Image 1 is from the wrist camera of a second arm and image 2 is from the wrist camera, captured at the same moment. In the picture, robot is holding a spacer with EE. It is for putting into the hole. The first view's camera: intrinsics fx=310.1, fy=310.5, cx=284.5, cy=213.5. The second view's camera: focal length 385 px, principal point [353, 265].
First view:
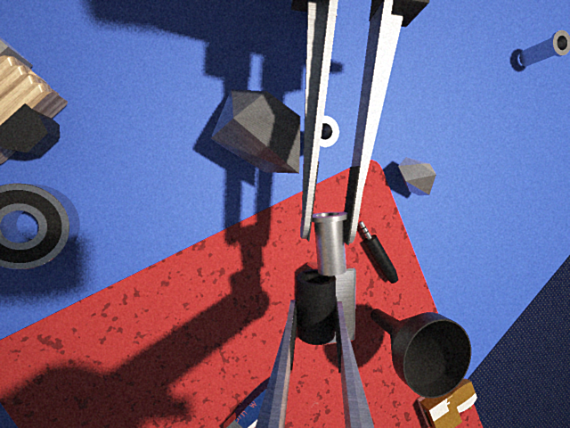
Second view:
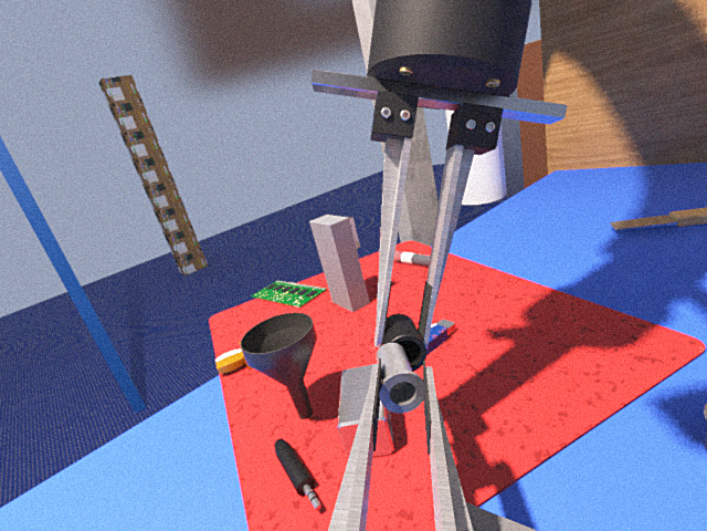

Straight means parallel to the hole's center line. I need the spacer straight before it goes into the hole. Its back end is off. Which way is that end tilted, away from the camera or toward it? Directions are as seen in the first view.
Away from the camera.
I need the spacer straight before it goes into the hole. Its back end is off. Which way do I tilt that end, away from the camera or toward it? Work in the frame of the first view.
Toward the camera.
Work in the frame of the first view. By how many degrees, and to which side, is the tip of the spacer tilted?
5° to the right
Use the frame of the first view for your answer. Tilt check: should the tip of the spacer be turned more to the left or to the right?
left
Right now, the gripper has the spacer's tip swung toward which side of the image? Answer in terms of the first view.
Right
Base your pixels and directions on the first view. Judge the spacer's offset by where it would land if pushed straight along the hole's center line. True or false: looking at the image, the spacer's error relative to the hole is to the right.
True
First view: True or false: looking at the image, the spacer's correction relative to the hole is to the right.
False
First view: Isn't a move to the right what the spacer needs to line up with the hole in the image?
No
